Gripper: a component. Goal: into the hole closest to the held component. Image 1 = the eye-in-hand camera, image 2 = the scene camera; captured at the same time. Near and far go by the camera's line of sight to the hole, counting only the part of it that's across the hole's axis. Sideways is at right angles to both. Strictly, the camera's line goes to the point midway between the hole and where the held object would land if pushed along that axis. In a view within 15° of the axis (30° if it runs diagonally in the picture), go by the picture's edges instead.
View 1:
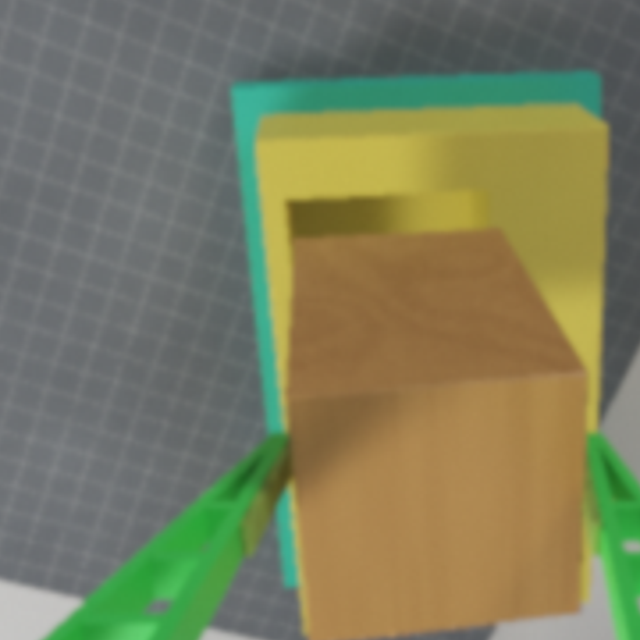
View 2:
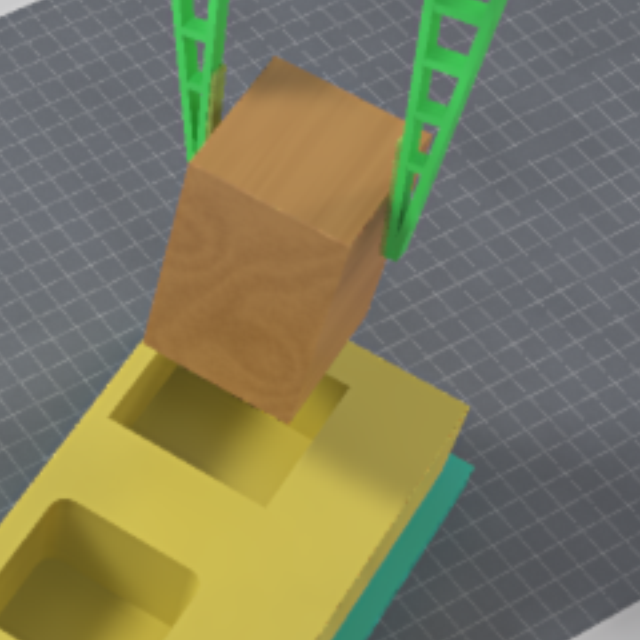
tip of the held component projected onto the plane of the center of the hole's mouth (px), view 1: [392, 281]
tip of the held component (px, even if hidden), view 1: [403, 327]
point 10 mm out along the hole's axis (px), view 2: [236, 379]
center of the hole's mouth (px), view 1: [393, 290]
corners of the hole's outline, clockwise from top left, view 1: [284, 199], [488, 189], [490, 371], [301, 386]
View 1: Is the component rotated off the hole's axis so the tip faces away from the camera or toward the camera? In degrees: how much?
0 deg
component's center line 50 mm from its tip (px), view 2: [293, 204]
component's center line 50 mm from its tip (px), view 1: [429, 444]
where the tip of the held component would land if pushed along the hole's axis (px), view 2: [233, 396]
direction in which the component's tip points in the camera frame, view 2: [-0.02, 0.61, 0.79]
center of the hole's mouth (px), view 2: [229, 402]
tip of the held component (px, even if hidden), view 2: [254, 330]
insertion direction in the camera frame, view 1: [-0.17, -0.38, 0.91]
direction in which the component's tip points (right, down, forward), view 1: [-0.17, -0.38, 0.91]
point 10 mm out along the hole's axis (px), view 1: [396, 305]
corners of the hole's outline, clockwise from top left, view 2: [195, 301], [350, 386], [265, 508], [107, 417]
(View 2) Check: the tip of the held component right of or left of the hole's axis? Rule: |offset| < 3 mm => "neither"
neither
